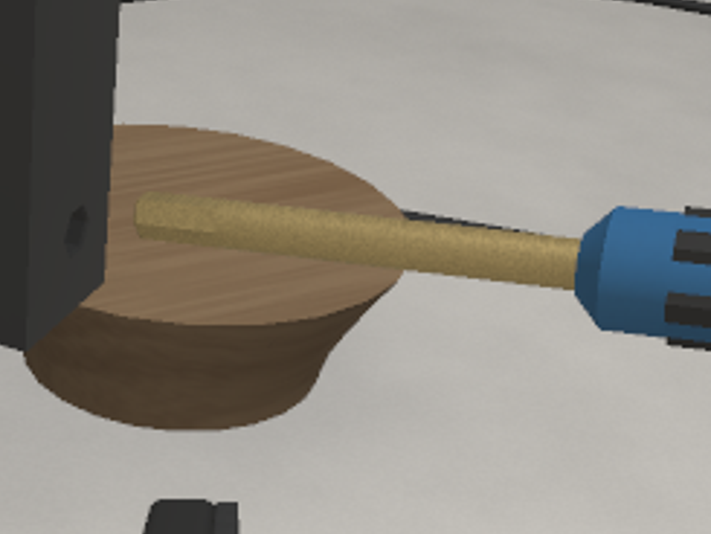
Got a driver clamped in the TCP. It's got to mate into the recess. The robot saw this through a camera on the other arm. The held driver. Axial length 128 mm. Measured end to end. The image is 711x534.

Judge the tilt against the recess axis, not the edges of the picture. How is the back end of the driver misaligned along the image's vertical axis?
Tilted up
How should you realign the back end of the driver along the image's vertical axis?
Tilt it down
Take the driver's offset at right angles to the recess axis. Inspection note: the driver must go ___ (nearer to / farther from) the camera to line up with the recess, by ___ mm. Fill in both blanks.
Farther from, 1 mm
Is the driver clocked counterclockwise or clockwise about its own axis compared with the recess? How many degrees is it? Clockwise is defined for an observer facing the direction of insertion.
Can't tell exactly from this view: probably between 22.0 deg clockwise and 7.0 deg counterclockwise. I'd look again from closer, or from another side.
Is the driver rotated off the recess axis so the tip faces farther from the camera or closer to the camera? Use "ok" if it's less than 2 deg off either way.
farther
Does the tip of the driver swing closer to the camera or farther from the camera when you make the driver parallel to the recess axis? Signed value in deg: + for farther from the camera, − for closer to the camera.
-4.0
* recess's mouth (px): (76, 231)
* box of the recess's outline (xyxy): [66, 208, 86, 254]
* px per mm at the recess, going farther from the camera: 3.3
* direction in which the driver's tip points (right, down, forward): [-0.95, -0.16, 0.28]
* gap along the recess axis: 8 mm
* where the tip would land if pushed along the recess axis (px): (79, 198)
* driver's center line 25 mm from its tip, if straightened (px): (346, 268)
